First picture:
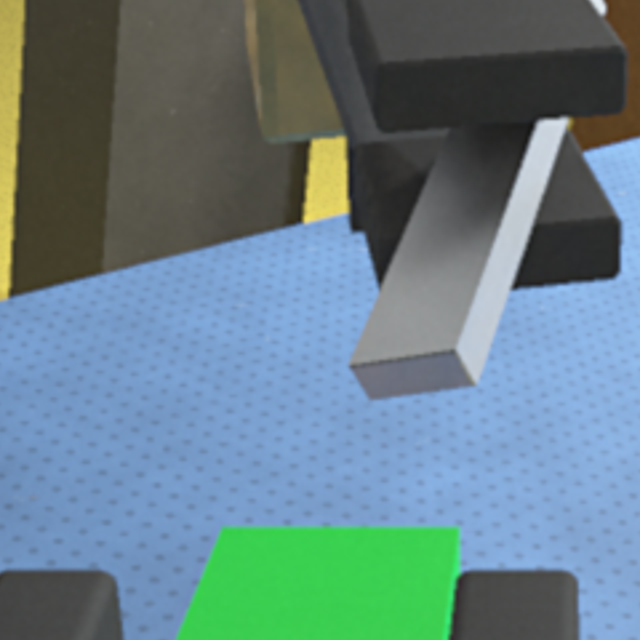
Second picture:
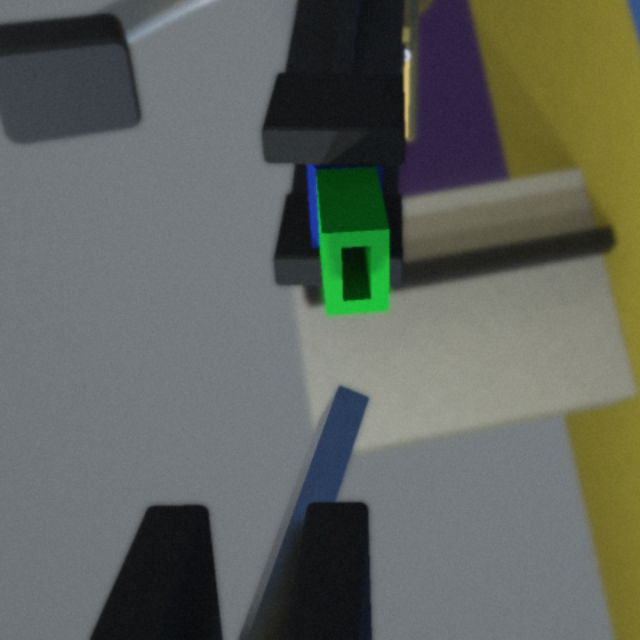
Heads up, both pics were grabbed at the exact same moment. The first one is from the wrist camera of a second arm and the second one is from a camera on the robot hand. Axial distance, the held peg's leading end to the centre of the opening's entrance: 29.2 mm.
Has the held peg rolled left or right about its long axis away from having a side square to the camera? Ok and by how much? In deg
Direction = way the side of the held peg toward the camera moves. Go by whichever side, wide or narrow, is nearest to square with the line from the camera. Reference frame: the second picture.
Right, 7°

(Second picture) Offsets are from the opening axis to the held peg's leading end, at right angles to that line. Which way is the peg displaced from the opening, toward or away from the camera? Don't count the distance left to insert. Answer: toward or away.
away

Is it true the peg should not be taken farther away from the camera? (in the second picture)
Yes

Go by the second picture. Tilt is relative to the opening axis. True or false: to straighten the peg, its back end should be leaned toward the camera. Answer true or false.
true

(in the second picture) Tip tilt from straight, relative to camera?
10° toward the camera.

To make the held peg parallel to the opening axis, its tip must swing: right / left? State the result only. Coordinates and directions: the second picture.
Left

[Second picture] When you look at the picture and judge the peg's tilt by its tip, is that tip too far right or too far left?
The tip is too far right.

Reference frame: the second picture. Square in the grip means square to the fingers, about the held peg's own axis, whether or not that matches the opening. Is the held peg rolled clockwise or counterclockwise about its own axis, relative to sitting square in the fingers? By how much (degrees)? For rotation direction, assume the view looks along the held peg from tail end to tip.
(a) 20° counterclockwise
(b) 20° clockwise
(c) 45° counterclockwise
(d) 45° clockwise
b

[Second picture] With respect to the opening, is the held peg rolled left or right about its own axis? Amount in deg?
Right, 20°

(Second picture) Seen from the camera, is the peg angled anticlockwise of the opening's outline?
No
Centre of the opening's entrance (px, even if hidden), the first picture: [343, 593]
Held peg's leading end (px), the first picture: [411, 377]
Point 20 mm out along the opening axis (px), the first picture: [375, 468]
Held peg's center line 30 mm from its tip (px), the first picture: [489, 173]
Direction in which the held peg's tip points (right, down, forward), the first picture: [-0.19, 0.57, -0.80]
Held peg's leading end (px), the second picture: [343, 407]
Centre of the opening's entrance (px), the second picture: [356, 274]
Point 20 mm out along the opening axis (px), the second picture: [368, 351]
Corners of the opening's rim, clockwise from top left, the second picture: [341, 247], [371, 245], [371, 299], [343, 301]
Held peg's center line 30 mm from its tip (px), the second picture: [273, 611]
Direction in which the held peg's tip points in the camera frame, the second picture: [0.21, -0.70, 0.68]
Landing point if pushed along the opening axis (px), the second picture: [331, 286]
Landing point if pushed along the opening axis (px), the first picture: [371, 541]

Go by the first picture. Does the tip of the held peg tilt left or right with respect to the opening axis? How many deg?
Left, 6°

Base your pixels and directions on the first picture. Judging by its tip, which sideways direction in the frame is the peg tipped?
Left
